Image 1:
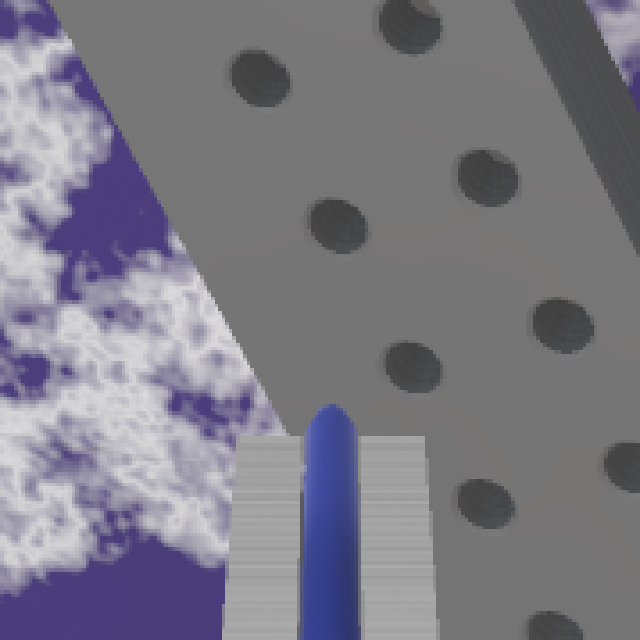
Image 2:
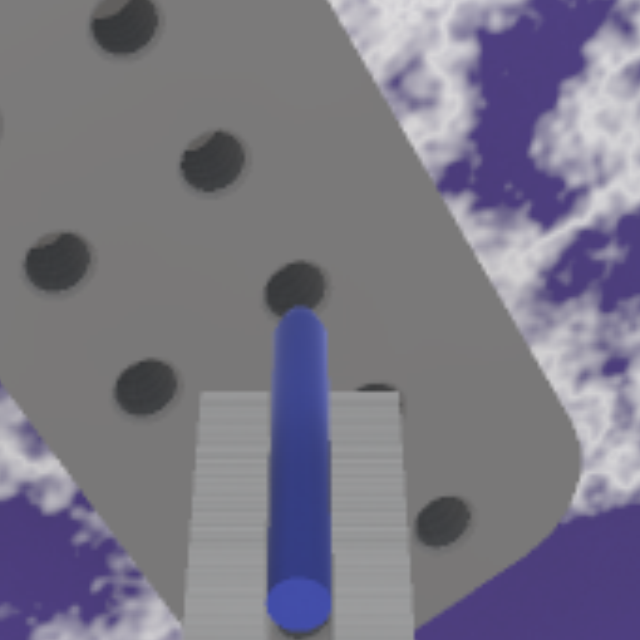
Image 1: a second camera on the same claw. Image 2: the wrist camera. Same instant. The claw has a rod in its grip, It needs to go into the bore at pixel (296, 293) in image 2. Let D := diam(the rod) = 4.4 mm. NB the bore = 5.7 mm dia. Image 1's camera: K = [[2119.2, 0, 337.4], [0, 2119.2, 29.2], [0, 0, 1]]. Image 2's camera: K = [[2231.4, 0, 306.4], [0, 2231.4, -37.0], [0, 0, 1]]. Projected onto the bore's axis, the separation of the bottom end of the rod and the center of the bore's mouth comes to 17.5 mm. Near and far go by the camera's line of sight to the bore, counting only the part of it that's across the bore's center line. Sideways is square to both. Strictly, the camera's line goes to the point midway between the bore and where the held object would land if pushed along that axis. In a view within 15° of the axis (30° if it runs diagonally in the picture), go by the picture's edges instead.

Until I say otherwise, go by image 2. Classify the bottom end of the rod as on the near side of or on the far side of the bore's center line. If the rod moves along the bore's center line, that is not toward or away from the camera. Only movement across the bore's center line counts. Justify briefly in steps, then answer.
Image 2: tip at (300, 320), bore at (296, 293)
Image 1: tip at (331, 417), bore at (336, 229)
Let g be the gap along the axis, d the offset away from image 2's camera, and s the offset to the right in image 2
s ≈ -1.0 mm
In image 2 it looks 2.0 mm out along the axis: 0.56 g + 0.83 d = 2.0
In image 1 it looks 13.7 mm out along the axis: 0.57 g - 0.46 d + 0.68 s = 13.7
Solving: g = 17.6 mm, d = -9.5 mm
So: Near side
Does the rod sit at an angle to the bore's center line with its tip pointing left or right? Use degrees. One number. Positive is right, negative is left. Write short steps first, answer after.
Tip at (300, 320)
30 mm back along its center line: (299, 556)
If it were straight, that would be at (434, 532)
The difference has a component of 127.2 px left
At about 14.68 px/mm, that's 127.2 / 14.68 = 8.7 mm
Its back end leans asin(8.7 / 30) = 17° that way, so its tip points right
So: +17
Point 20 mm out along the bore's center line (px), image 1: (262, 343)
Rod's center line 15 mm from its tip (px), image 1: (331, 523)
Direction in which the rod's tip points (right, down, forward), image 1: [0.00, -0.39, 0.92]
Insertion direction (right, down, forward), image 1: [0.31, -0.40, 0.86]
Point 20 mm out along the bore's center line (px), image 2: (371, 409)
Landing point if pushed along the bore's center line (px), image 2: (238, 223)
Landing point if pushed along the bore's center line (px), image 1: (390, 312)
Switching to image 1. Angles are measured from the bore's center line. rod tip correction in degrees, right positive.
15
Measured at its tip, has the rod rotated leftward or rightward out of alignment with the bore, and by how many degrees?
Leftward, 15°
